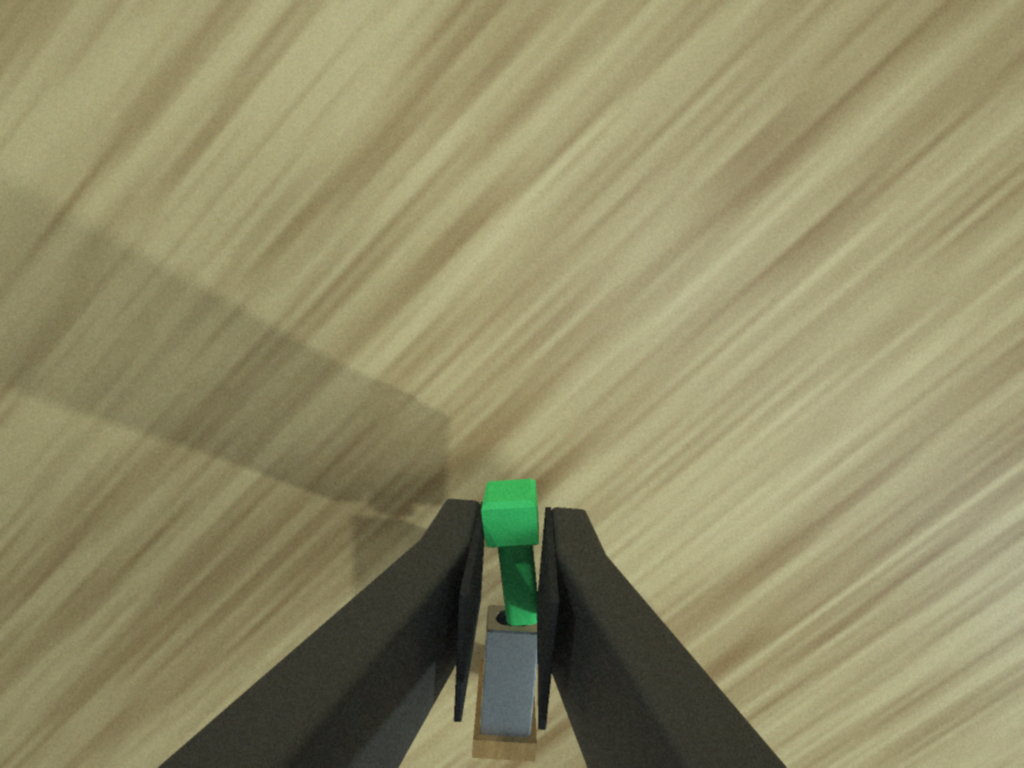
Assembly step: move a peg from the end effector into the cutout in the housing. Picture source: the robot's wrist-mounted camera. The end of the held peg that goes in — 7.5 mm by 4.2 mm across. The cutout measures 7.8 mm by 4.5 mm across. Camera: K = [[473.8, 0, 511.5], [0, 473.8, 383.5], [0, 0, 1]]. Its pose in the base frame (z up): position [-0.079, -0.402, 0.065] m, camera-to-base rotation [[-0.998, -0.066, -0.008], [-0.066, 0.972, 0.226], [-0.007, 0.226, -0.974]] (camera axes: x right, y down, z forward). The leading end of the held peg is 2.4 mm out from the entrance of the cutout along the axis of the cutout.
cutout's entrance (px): [513, 618]
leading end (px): [523, 618]
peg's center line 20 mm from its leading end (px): [514, 540]
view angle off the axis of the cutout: 51°
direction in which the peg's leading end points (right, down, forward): [0.10, 0.95, 0.28]
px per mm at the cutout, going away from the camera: 3.1
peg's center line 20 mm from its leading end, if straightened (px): [529, 536]
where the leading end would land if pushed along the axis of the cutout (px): [522, 627]
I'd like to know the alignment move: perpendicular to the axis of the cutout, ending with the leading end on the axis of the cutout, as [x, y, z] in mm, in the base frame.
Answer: [2.0, 0.0, -2.8]
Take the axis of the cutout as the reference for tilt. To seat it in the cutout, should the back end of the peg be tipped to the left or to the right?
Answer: right
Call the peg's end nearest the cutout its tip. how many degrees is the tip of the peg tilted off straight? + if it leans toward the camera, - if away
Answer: -4°
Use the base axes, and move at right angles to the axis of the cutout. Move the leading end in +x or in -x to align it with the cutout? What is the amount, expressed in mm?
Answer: 2.0 mm +x
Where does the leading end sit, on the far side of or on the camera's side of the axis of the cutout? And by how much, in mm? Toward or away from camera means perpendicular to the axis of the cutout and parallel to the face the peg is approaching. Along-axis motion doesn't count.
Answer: 2.7 mm to the camera's side
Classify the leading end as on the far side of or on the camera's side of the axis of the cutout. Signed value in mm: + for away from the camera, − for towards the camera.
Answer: -2.7
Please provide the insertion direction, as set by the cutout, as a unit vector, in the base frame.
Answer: [0.00, 1.00, 0.00]
